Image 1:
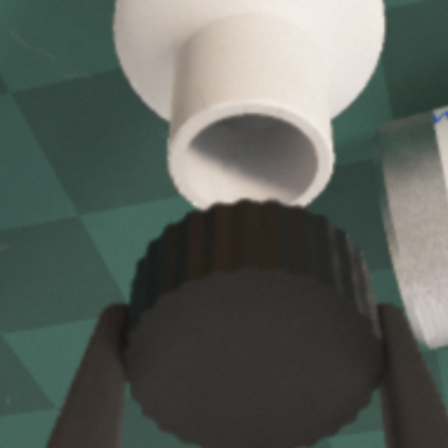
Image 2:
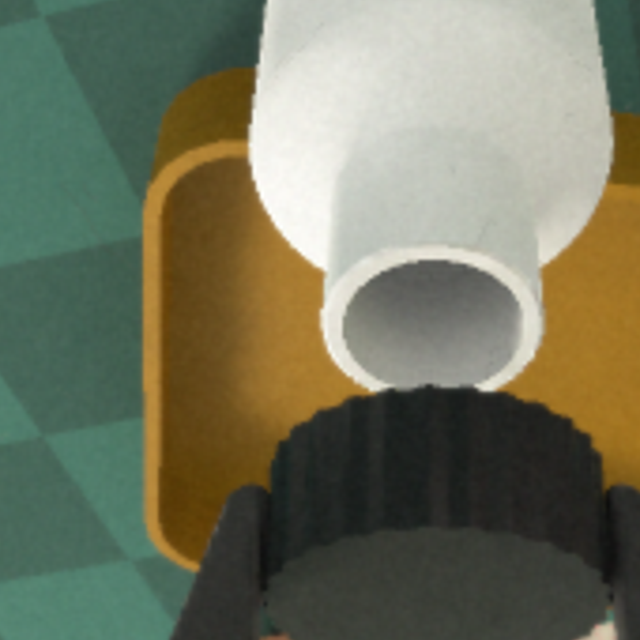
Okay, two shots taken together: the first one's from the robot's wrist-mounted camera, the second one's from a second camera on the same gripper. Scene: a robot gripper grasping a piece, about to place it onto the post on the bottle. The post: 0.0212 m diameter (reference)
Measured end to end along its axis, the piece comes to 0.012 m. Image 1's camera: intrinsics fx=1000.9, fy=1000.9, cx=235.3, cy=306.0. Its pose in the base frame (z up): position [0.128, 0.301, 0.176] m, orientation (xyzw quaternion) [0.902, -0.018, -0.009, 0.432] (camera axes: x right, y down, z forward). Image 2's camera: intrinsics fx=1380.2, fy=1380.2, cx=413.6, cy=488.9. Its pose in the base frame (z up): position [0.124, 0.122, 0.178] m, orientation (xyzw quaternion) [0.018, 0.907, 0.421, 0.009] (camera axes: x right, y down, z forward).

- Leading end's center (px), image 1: (251, 297)
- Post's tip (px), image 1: (250, 166)
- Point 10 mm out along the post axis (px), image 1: (251, 222)
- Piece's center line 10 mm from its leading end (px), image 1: (253, 356)
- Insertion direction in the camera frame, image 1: [0.00, -0.78, 0.63]
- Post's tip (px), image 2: (433, 329)
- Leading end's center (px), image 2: (436, 477)
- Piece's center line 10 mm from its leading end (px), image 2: (436, 584)
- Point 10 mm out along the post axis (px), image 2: (434, 406)
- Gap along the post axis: 0.0202 m
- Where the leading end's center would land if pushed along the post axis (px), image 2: (434, 314)
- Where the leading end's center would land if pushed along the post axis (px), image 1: (249, 177)
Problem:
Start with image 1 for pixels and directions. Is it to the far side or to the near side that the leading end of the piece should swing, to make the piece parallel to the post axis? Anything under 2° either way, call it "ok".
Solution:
Near side
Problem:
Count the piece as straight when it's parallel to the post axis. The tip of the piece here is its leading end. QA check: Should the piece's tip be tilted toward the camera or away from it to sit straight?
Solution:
The tip should be tilted 11° toward the camera.
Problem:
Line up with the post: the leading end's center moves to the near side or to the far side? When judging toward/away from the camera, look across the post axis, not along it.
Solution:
Near side
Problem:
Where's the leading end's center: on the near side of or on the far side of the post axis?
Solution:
Far side
